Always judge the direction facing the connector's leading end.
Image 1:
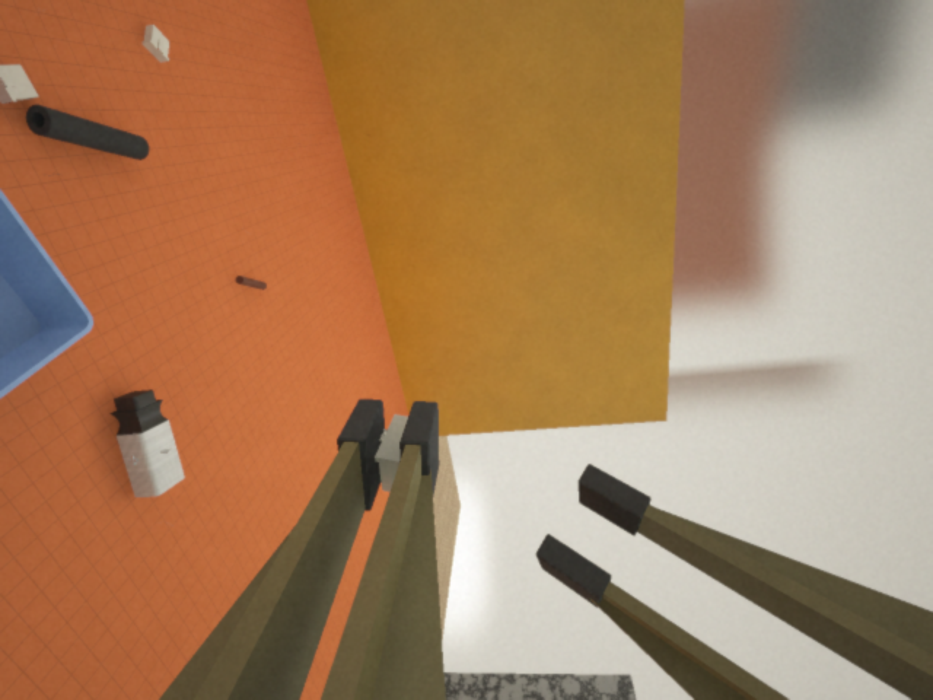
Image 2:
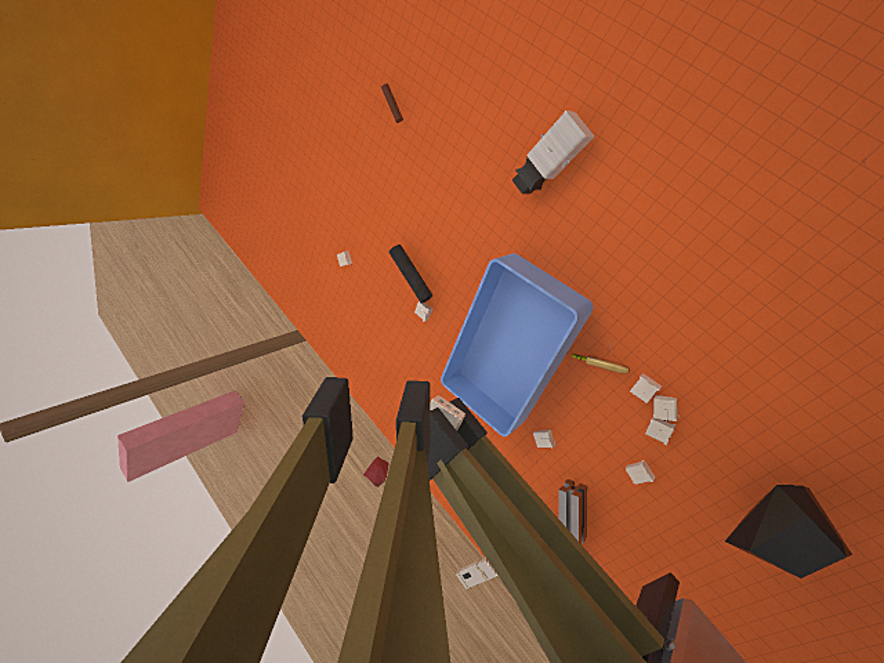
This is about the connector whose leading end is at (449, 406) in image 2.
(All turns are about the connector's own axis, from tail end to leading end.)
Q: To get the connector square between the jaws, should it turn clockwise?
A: Yes

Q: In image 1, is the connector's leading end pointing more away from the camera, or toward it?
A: Away
